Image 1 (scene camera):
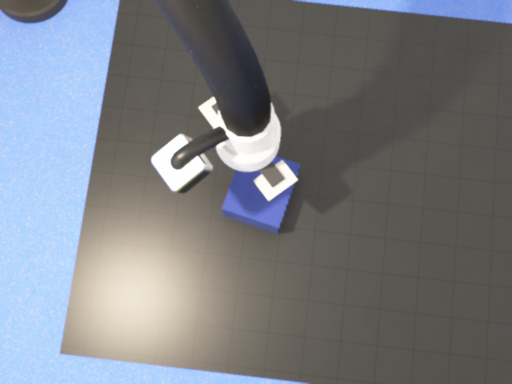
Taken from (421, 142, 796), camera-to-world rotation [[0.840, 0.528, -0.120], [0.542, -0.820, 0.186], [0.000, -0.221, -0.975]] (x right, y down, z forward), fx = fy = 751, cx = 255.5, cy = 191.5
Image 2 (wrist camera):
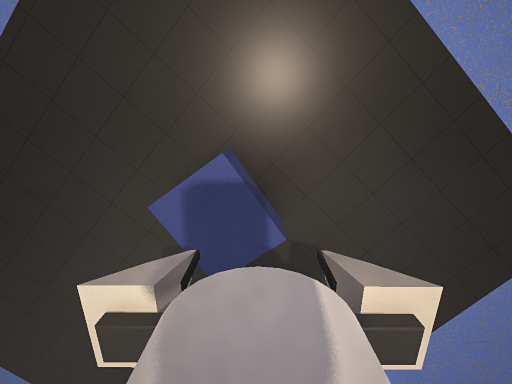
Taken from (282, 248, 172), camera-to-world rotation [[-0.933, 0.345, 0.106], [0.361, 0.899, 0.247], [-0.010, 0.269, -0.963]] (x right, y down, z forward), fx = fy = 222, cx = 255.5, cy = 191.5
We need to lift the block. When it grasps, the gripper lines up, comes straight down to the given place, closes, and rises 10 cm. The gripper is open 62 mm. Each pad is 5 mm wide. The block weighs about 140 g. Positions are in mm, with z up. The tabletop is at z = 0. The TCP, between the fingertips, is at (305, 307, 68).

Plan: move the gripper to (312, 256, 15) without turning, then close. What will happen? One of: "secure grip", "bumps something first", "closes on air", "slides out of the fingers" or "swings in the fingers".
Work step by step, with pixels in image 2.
Open fingertips: (179, 155) and (267, 155)
Their height above the table: 15 mm
Way in: clear.
The fingers overlap it by 22 mm from their tips.
They meet a corner or a slope.
That's too steep for friction to hold.
Answer: slides out of the fingers

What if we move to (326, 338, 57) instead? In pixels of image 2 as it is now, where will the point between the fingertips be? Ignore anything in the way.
(244, 294)

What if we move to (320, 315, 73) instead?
(236, 280)
